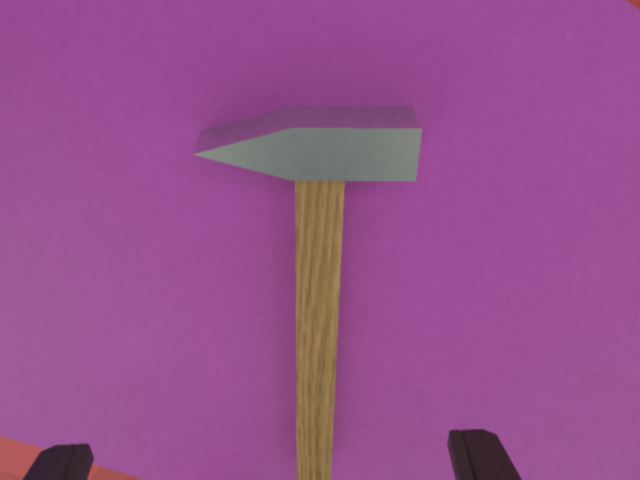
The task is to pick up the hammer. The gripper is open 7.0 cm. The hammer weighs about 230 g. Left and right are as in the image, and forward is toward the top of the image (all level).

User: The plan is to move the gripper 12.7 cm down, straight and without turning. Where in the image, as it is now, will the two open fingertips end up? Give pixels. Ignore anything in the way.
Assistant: [190, 160] and [378, 153]

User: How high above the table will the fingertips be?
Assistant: 0.7 cm

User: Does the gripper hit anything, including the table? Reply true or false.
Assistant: true

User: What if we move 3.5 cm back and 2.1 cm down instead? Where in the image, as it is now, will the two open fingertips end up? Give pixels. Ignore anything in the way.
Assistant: [144, 465] and [415, 455]

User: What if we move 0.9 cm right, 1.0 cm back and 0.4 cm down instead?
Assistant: [150, 463] and [479, 450]

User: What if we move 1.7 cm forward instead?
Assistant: [72, 390] and [458, 376]

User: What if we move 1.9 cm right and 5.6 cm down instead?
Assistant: [220, 274] and [473, 265]

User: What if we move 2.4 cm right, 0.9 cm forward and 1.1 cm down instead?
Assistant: [216, 373] and [555, 360]

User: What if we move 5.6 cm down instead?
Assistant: [151, 275] and [406, 266]

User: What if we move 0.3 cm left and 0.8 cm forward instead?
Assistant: [69, 422] and [439, 409]
